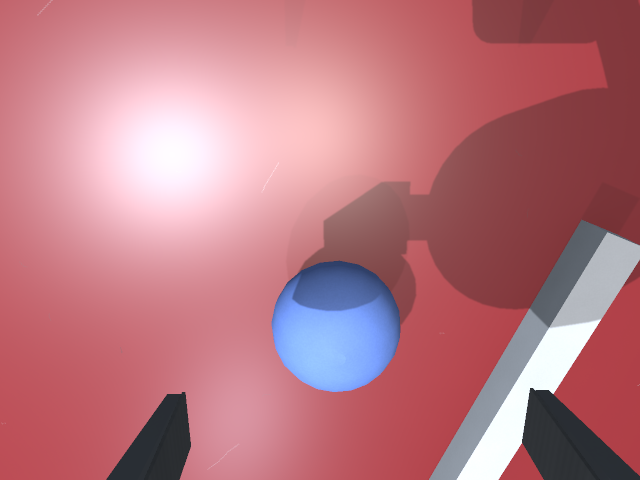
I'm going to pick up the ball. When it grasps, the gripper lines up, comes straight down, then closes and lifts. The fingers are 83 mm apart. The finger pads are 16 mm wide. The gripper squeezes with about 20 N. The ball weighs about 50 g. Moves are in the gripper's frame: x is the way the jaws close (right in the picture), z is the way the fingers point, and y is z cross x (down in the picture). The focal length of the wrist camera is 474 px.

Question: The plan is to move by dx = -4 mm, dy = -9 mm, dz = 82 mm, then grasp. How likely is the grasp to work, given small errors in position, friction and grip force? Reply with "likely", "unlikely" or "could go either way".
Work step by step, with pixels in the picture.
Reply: Open fingertips: (228, 266) and (432, 264)
Their height above the table: 28 mm
Way in: clear.
The fingers overlap it by 17 mm from their tips.
They meet a corner or a slope.
That's too steep for friction to hold.
Answer: unlikely
